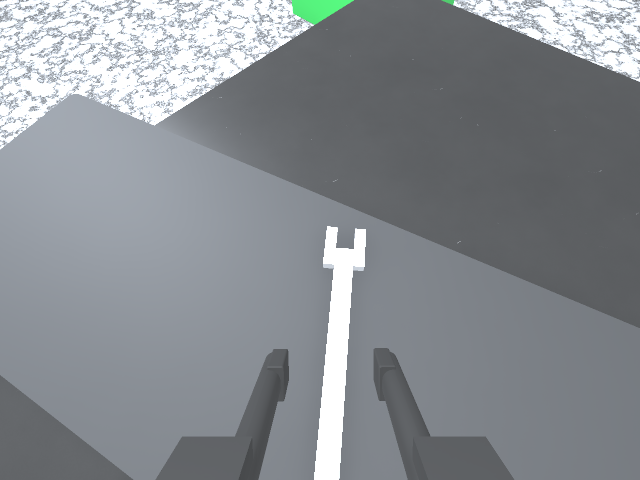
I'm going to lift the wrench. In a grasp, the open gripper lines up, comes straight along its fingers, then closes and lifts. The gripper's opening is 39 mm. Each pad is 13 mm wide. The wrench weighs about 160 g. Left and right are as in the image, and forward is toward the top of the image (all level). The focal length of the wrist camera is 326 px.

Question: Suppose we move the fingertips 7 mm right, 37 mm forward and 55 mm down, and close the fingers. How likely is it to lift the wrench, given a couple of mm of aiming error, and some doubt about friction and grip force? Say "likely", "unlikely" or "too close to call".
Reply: too close to call

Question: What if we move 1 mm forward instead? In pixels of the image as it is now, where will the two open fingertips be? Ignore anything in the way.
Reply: (288, 362) and (373, 361)

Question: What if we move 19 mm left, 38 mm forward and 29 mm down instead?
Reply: (265, 303) and (330, 303)

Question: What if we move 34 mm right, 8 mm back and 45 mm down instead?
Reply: (355, 388) and (424, 388)

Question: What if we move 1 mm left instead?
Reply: (286, 364) and (371, 363)
